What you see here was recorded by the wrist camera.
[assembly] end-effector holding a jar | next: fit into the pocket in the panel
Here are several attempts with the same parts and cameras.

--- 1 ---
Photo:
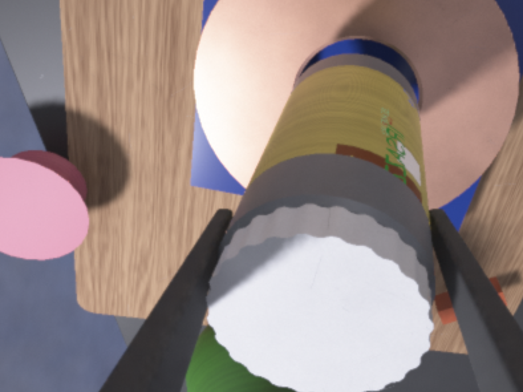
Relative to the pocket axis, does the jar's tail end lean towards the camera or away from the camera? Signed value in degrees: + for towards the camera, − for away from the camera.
0
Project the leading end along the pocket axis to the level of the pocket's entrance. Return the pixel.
(353, 95)
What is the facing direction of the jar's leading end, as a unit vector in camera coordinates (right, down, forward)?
[0.12, -0.46, 0.88]

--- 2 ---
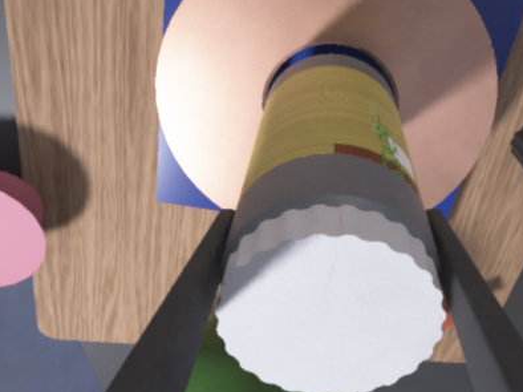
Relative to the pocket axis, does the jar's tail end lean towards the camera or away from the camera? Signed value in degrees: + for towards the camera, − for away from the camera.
0
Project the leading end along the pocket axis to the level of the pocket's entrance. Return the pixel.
(330, 107)
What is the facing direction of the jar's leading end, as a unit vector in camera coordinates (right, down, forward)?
[0.00, -0.46, 0.89]

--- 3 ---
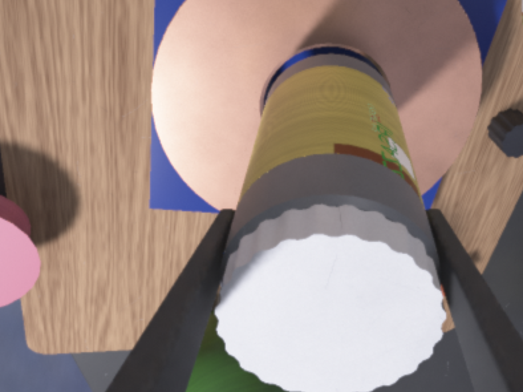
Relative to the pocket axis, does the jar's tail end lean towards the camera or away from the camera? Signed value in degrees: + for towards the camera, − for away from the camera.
4
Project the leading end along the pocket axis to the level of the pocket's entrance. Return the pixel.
(326, 100)
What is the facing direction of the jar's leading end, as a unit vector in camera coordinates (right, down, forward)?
[0.00, -0.46, 0.89]

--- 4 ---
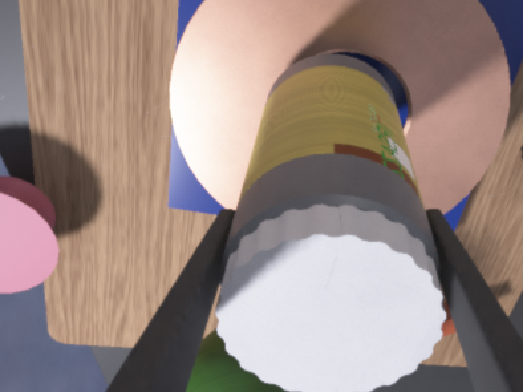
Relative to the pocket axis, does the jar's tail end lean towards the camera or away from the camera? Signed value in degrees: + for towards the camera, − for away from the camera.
0
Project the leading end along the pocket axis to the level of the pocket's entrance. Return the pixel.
(330, 107)
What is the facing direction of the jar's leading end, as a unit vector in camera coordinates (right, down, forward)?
[0.00, -0.46, 0.89]

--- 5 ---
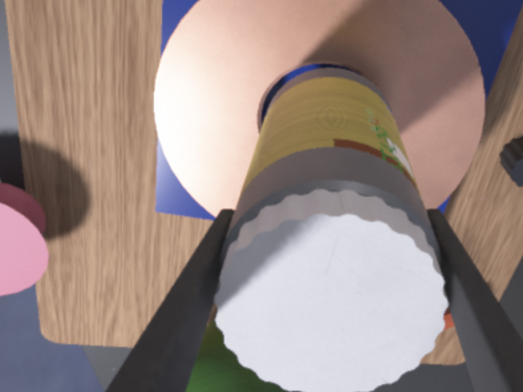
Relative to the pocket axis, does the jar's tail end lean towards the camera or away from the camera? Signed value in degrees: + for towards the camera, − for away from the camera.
6
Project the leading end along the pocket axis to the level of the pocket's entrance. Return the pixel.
(329, 117)
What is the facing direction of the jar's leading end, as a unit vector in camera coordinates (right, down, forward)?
[-0.01, -0.38, 0.93]

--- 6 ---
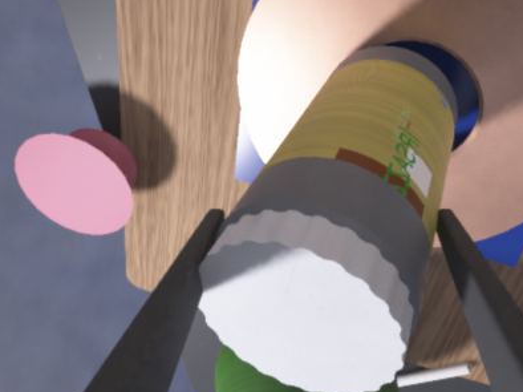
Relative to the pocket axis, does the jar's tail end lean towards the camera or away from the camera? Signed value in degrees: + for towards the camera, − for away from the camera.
-3
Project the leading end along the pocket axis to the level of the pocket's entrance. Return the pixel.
(390, 104)
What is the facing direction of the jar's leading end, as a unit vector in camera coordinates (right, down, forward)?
[0.30, -0.50, 0.81]

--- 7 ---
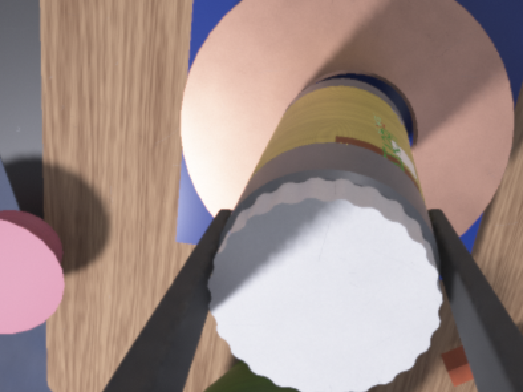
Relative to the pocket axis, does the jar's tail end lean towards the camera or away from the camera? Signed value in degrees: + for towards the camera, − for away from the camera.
1
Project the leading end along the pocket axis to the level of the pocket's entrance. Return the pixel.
(341, 134)
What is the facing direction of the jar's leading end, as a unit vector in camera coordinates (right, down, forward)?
[0.06, -0.31, 0.95]

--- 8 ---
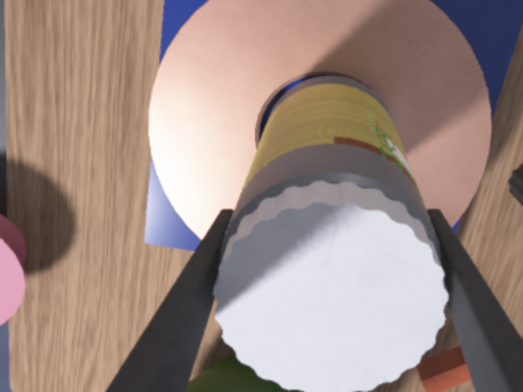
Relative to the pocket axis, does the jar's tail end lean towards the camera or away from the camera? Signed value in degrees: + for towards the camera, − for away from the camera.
0
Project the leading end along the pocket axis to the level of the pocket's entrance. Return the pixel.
(330, 136)
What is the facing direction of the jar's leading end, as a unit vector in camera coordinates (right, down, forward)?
[0.00, -0.33, 0.94]
